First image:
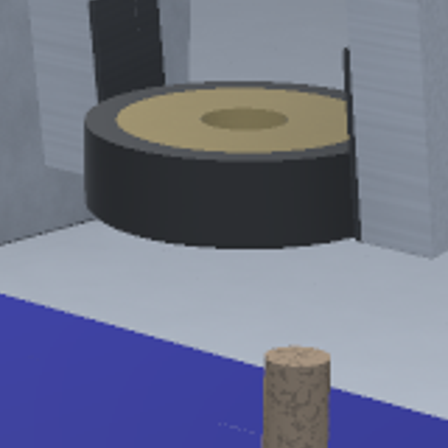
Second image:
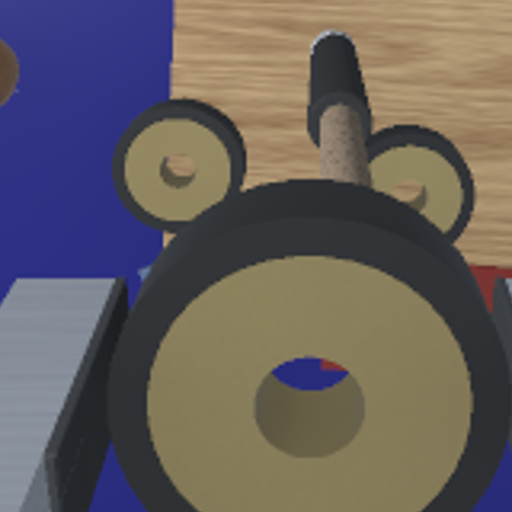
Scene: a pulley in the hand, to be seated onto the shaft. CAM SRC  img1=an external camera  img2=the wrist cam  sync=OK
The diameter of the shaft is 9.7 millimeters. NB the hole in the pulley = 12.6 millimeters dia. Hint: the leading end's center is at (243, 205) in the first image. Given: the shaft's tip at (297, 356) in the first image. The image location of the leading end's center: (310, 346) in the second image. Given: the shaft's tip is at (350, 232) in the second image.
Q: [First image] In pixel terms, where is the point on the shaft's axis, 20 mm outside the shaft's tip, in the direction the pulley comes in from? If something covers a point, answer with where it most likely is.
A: (301, 224)
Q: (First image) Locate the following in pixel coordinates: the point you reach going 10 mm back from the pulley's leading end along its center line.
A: (244, 137)
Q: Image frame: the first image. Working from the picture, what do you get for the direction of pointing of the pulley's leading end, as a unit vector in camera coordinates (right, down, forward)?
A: [0.00, 0.97, 0.26]
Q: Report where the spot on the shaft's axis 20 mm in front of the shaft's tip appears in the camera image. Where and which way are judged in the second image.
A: (356, 292)
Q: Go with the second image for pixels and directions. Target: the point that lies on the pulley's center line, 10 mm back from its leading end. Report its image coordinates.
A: (309, 393)
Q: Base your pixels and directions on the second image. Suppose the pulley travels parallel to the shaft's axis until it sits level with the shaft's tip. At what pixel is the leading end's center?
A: (312, 269)
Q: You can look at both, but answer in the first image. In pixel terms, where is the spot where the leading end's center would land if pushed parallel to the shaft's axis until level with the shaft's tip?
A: (240, 356)
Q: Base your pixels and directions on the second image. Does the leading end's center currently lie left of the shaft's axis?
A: yes
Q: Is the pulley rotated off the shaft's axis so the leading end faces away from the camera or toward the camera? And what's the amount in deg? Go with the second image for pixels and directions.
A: toward, 1°
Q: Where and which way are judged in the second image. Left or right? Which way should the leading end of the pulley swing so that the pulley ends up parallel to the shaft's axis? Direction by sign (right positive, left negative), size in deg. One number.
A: 0
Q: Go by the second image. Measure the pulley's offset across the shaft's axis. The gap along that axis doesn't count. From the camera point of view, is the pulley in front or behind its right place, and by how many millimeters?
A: Behind, 6 mm
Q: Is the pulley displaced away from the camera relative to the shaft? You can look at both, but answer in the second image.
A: Yes
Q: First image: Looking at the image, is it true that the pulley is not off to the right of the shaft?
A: Yes
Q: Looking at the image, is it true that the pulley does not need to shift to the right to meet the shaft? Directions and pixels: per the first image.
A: No
